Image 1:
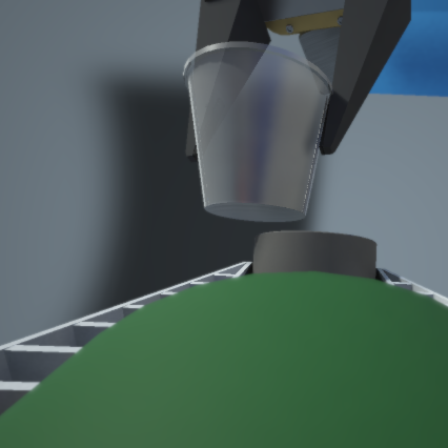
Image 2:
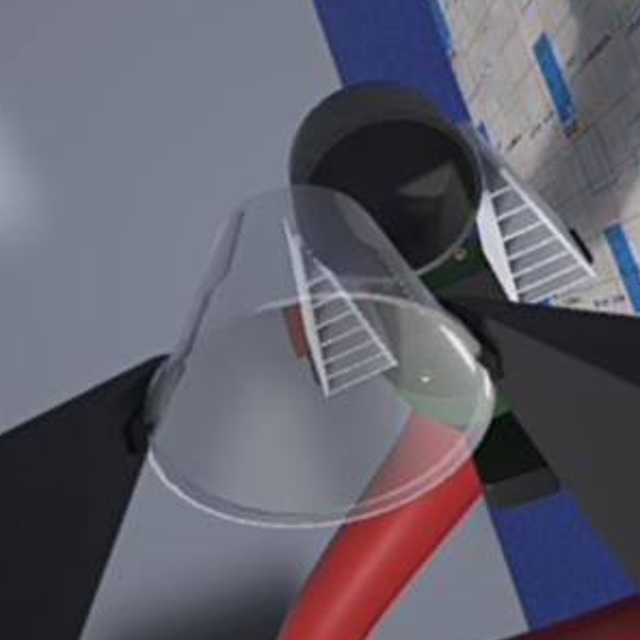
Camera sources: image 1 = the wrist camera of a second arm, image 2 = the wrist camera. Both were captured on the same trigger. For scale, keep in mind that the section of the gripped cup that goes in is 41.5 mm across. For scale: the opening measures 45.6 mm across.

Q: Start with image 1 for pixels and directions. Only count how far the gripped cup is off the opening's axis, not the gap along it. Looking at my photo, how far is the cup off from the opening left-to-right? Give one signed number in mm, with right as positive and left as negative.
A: -25.4 mm
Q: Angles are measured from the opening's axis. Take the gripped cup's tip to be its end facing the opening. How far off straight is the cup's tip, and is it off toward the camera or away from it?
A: 2.1°, away from the camera
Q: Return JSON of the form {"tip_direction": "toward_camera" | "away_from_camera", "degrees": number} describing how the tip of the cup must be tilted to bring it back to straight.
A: {"tip_direction": "toward_camera", "degrees": 2.1}
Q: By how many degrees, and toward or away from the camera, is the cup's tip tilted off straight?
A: 2.1 degrees, away from the camera.
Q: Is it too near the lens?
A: No
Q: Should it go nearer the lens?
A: Yes
